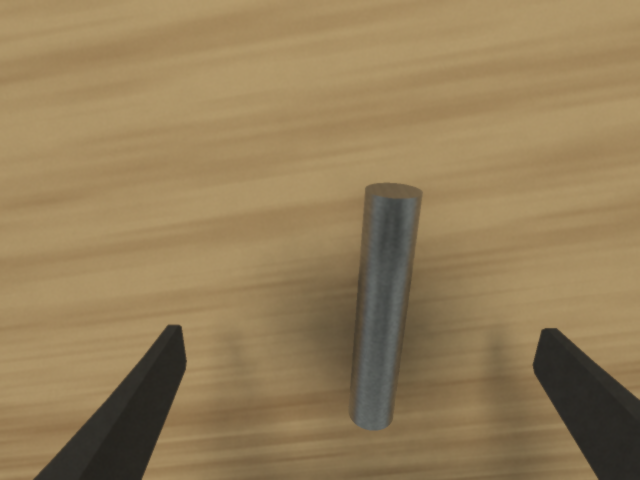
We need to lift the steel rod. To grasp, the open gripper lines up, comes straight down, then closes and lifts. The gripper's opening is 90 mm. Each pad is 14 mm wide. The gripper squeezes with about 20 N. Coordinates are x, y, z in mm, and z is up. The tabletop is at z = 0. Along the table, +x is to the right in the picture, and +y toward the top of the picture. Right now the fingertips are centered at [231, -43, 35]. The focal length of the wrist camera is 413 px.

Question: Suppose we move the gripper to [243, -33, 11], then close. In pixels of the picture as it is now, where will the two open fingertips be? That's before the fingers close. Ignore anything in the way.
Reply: [243, 266] and [543, 268]

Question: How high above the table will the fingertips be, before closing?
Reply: 11 mm

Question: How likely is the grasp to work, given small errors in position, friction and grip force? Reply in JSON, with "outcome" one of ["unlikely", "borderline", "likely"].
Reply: {"outcome": "borderline"}

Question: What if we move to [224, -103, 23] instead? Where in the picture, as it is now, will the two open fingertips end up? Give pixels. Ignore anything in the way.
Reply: [196, 465] and [462, 468]

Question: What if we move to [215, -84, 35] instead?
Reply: [147, 458] and [452, 462]
